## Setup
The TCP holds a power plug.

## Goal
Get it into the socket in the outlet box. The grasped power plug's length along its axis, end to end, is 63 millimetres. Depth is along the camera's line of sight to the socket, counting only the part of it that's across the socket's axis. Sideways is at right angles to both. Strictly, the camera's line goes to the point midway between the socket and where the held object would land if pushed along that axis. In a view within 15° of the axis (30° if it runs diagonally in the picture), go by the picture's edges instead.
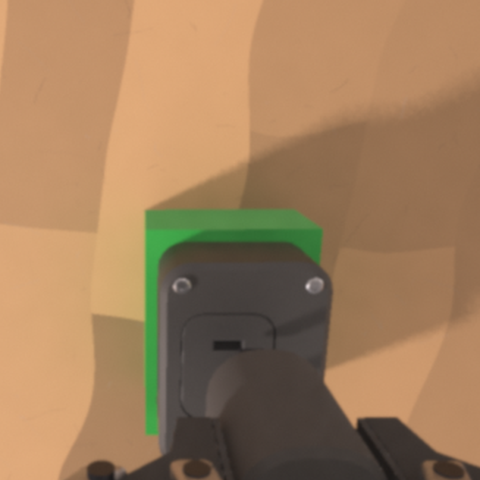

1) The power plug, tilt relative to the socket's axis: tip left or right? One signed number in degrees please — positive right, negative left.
0

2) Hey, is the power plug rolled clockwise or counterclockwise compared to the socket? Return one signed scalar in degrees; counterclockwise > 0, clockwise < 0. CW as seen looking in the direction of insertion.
0

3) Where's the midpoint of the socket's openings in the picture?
(227, 368)

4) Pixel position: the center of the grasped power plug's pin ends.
(249, 373)

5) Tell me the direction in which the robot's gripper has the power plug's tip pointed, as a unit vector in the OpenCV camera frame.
[0.02, -0.32, 0.95]

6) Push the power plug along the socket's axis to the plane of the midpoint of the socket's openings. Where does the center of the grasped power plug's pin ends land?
(247, 367)
